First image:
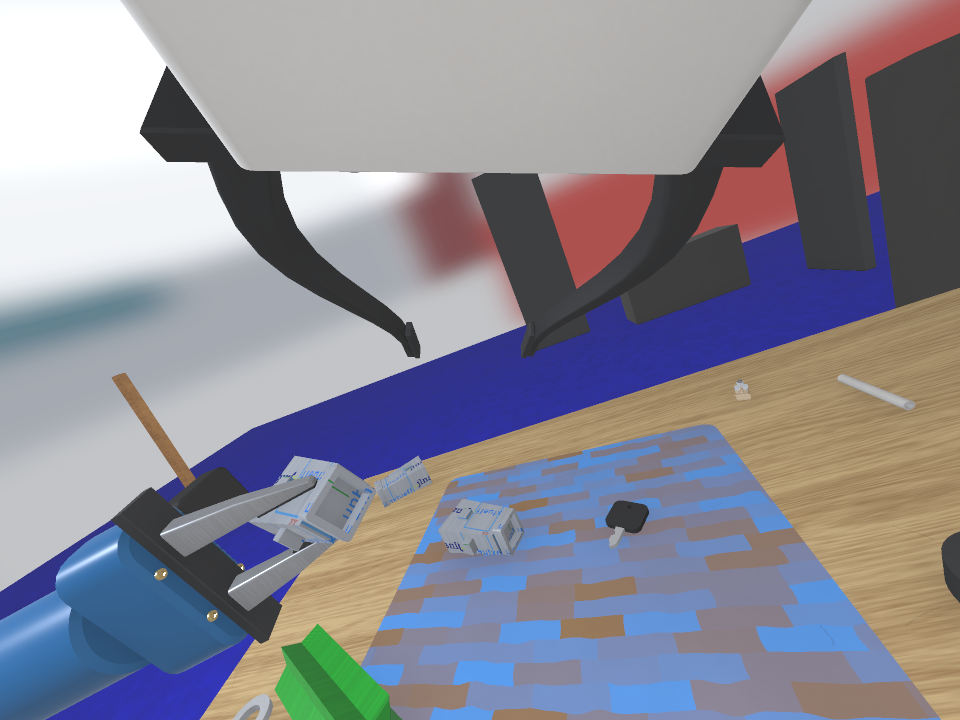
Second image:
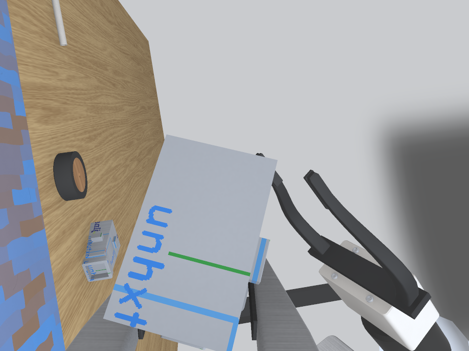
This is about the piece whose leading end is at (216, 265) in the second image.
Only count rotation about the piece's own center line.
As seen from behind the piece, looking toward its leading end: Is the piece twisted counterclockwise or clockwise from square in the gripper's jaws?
clockwise
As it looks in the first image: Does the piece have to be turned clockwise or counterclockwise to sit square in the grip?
clockwise
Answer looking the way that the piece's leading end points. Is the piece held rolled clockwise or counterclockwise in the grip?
clockwise
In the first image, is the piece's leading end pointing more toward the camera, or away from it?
toward
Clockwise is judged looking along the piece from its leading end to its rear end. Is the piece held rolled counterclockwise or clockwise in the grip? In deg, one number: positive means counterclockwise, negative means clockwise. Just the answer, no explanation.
13.9
